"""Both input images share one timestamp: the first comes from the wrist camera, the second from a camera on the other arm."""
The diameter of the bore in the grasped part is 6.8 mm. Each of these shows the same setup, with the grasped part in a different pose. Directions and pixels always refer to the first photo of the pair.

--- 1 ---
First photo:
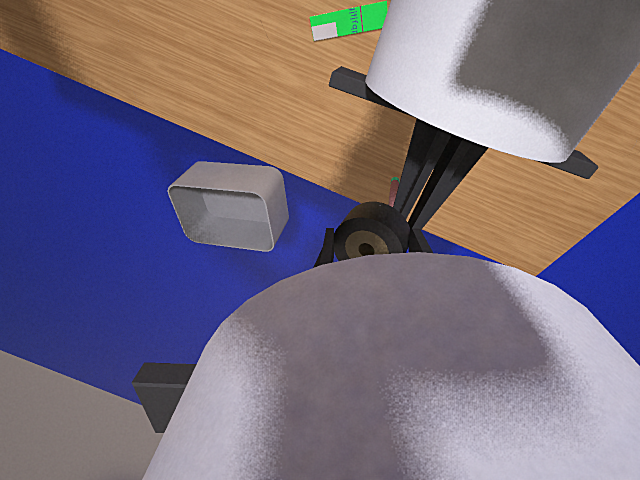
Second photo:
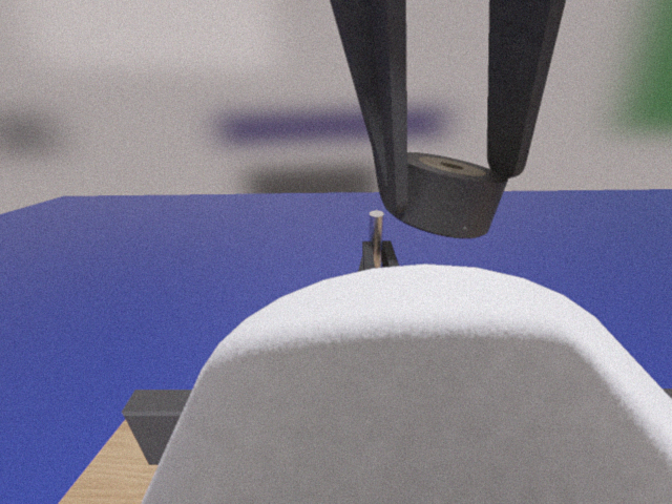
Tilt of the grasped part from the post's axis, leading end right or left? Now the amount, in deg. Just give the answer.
Right, 11.6°

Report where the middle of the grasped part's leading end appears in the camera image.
[377, 231]

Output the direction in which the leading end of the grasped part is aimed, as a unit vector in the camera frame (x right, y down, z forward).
[0.40, -0.51, 0.76]

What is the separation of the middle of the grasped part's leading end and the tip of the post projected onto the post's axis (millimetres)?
11.8 mm

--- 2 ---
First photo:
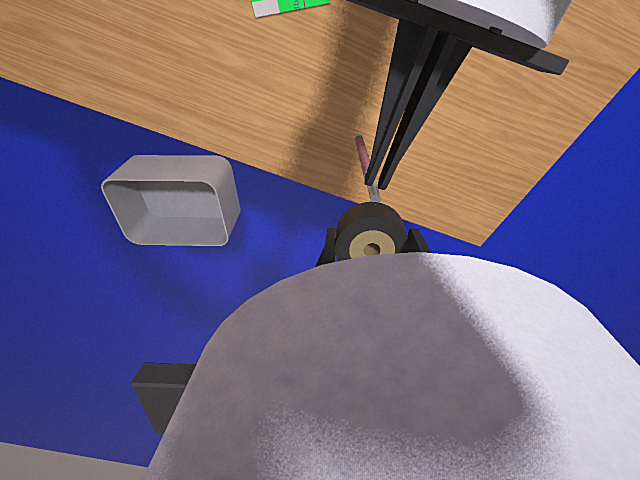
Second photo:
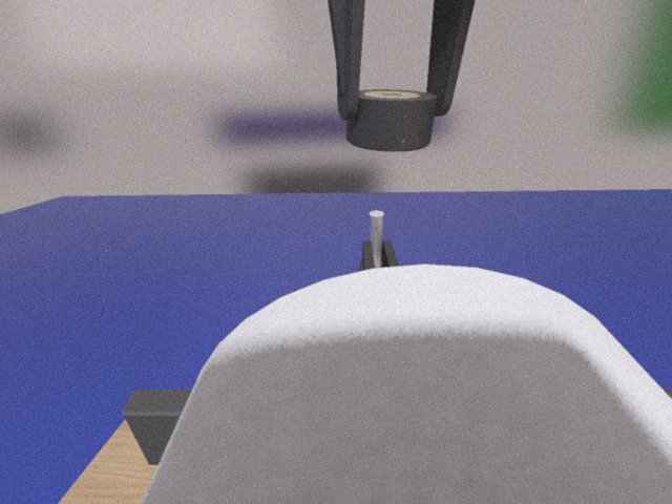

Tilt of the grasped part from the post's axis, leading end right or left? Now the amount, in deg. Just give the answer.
Right, 2.0°

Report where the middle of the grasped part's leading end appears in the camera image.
[369, 232]

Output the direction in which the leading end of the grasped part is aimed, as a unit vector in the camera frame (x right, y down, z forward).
[0.06, -0.50, 0.86]

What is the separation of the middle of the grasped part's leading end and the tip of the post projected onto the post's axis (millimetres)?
25.2 mm

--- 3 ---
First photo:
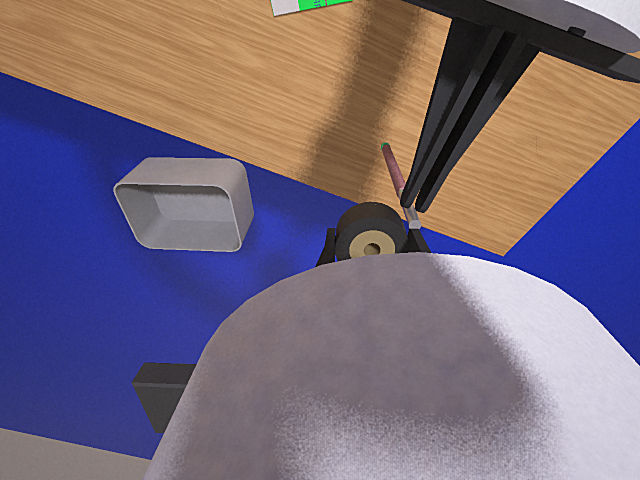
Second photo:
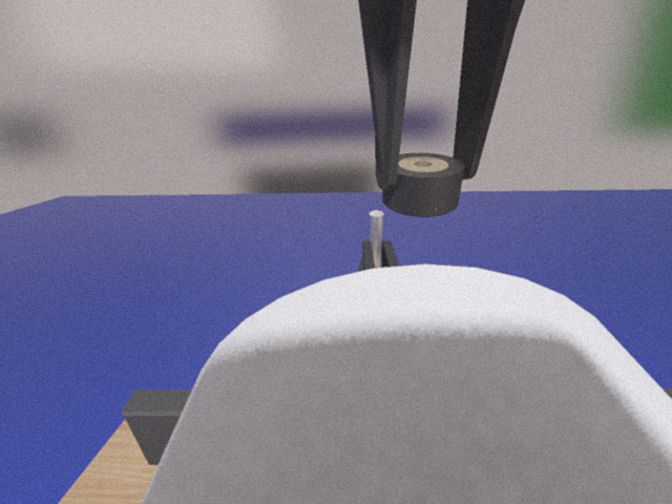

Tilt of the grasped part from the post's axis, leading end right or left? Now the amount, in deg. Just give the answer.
Left, 0.4°

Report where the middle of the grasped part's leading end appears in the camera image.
[369, 232]

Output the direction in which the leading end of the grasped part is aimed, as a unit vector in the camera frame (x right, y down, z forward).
[0.05, -0.50, 0.86]

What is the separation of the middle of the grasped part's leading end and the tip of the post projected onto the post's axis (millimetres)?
0.8 mm

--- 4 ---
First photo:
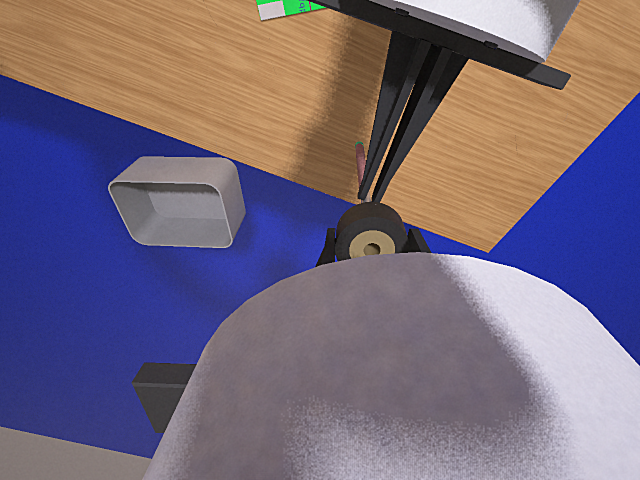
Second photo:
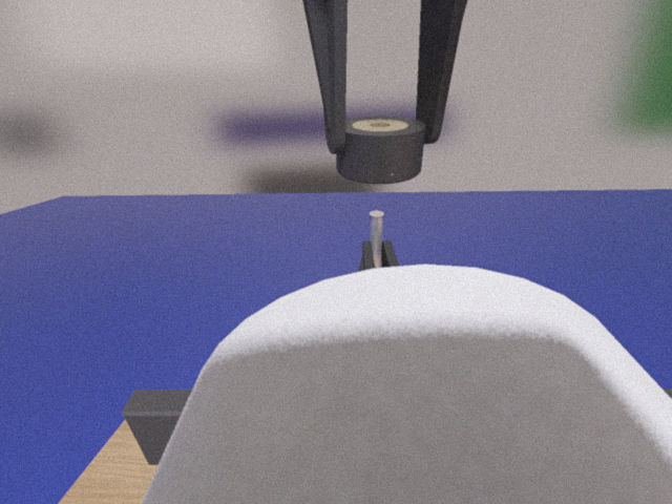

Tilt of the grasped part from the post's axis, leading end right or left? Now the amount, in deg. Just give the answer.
0.0°

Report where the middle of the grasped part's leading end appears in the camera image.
[369, 232]

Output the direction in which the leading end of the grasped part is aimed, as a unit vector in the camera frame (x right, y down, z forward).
[0.06, -0.50, 0.86]

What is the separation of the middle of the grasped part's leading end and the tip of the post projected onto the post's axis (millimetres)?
16.9 mm

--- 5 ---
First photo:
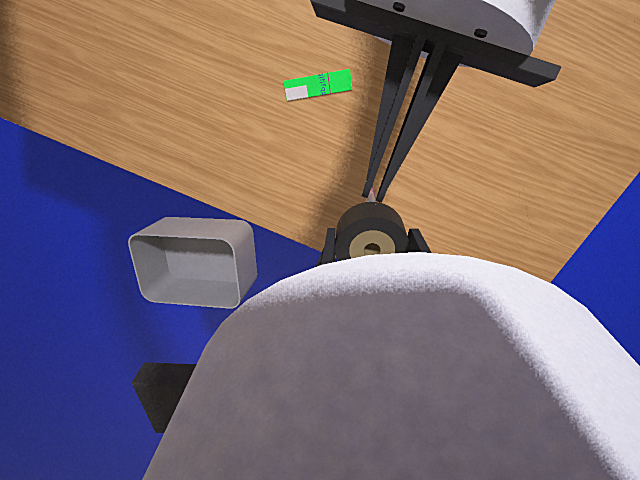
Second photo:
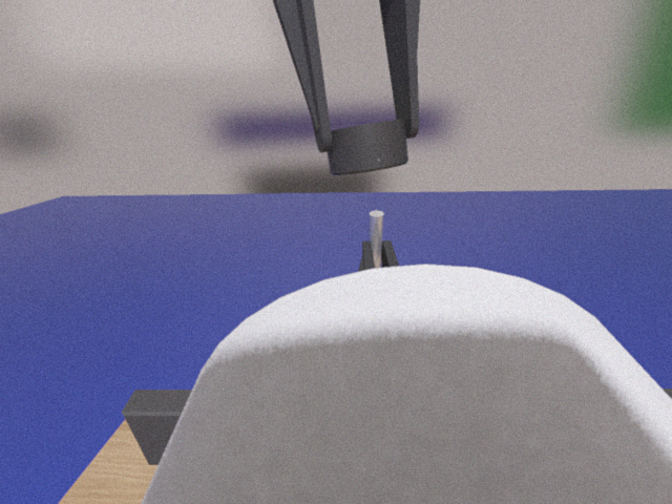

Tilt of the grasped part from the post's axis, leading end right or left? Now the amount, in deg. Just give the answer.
Left, 3.2°

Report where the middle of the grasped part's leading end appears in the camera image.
[369, 232]

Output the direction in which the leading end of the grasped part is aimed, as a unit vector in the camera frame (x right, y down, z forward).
[0.06, -0.50, 0.86]

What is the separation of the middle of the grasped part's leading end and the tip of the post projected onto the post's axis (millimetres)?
14.3 mm
